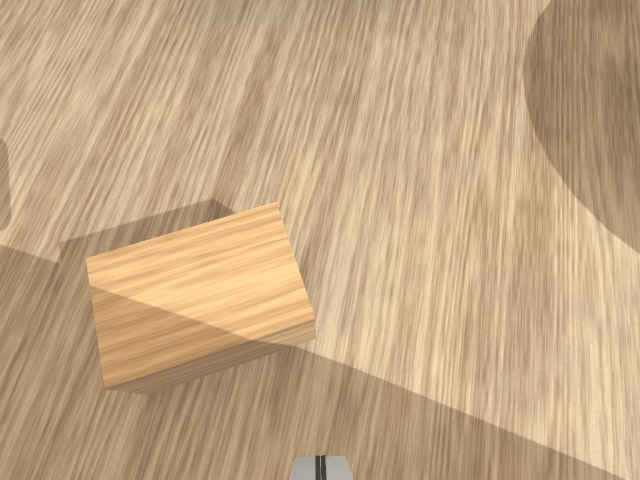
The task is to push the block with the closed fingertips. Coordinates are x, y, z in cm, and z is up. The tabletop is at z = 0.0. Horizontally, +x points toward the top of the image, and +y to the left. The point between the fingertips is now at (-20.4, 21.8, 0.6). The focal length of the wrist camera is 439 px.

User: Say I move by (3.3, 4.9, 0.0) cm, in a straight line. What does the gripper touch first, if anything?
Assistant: The block

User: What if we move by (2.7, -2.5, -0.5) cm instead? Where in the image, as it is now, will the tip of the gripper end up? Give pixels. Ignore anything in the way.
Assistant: (402, 362)
